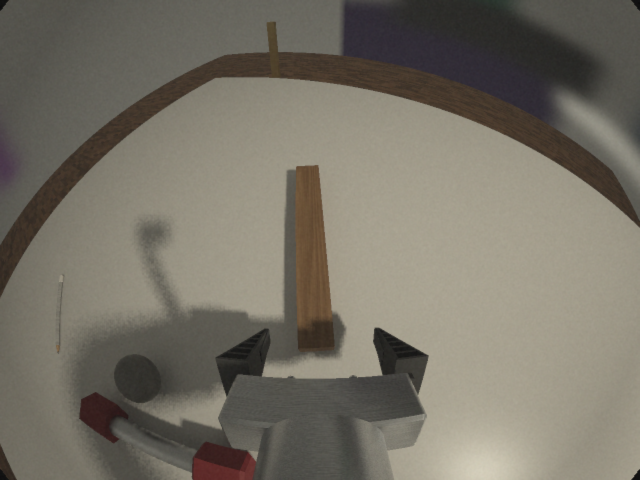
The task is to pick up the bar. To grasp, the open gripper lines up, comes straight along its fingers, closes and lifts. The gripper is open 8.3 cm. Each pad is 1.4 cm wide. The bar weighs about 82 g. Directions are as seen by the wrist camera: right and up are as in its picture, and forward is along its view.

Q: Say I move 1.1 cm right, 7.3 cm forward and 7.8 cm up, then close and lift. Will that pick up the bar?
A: Yes

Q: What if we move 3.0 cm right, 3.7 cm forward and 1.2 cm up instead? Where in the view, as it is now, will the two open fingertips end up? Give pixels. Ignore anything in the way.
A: (308, 309) and (396, 306)

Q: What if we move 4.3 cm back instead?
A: (257, 359) and (387, 358)

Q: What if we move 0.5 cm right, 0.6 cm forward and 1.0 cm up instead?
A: (276, 322) and (378, 320)

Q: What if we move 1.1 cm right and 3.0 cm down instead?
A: (284, 368) and (383, 365)
